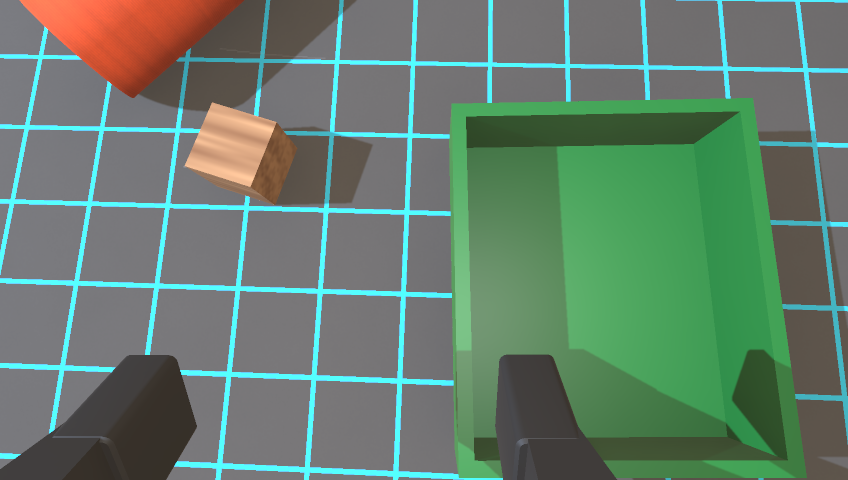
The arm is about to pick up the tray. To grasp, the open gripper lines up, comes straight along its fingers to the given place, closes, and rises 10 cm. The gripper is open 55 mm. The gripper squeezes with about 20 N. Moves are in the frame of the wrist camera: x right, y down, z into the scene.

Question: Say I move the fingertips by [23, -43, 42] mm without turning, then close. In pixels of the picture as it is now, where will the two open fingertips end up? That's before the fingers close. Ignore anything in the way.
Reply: [352, 181] and [557, 178]

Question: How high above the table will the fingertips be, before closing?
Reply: 32 mm

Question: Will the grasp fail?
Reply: Yes.
